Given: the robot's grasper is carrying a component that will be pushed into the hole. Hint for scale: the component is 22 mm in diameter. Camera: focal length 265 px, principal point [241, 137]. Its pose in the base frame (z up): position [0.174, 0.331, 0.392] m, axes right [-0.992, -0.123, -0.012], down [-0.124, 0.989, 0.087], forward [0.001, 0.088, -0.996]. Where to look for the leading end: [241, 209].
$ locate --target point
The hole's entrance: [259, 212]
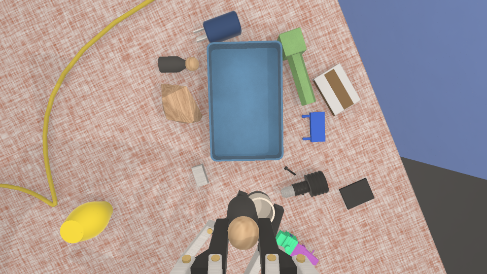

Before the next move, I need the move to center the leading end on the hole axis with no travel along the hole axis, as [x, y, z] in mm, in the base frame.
[-15.6, 4.5, 0.1]
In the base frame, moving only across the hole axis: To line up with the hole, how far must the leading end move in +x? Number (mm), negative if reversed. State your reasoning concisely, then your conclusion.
Move right ≈ 13.9 mm, along [-0.96, -0.27, -0.03]
Move away from the camera ≈ 8.5 mm, along [-0.27, 0.96, 0.06]
x: 13.9 × -0.96 + 8.5 × -0.27 = -15.6 mm
Final answer: -15.6
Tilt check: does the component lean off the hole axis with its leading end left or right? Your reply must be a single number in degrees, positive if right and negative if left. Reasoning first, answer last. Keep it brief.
Leading end at [241, 209]
50 mm back along its center line: [243, 236]
If it were straight, that would be at [242, 233]
The difference has a component of 0.9 px right
At about 1.67 px/mm, that's 0.9 / 1.67 = 0.5 mm
Its tail end leans asin(0.5 / 50) = 1° that way, so its leading end points left
Final answer: -1
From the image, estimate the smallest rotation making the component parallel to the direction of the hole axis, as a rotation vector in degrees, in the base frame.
[2, 1, 0]
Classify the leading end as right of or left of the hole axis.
left
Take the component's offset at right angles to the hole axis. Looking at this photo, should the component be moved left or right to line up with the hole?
It should be moved right.
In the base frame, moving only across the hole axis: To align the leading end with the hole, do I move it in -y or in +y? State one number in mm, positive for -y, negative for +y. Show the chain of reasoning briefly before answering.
Move right ≈ 13.9 mm, along [-0.96, -0.27, -0.03]
Move away from the camera ≈ 8.5 mm, along [-0.27, 0.96, 0.06]
y: 13.9 × -0.27 + 8.5 × 0.96 = 4.4 mm
Final answer: -4.4
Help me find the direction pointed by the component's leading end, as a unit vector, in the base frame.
[0.03, 0.04, -1.00]
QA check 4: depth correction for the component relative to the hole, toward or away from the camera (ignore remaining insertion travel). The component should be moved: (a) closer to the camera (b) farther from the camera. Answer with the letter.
b
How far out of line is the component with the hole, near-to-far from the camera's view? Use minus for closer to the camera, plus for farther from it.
-8.5 mm
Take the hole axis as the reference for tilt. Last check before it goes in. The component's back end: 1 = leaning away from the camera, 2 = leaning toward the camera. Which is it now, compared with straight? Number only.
1
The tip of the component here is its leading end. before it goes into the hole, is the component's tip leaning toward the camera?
yes
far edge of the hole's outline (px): [261, 226]
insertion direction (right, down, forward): [-0.01, -0.03, 1.00]
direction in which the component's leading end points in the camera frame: [-0.02, -0.06, 1.00]
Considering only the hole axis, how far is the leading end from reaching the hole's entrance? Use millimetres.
Can't tell exactly from this far: probably 0 to 23 mm. A closer look would help.
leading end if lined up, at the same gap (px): [260, 217]
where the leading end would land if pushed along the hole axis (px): [241, 205]
